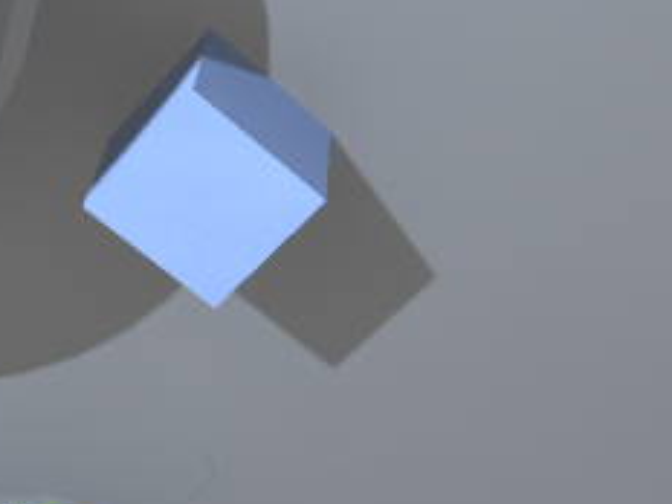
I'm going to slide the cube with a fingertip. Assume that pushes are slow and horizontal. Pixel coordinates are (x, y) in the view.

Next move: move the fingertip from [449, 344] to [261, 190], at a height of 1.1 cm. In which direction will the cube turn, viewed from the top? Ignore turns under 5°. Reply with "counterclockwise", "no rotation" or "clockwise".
no rotation

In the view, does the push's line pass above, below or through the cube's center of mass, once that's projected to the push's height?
Through it

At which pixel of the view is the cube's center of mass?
[212, 166]
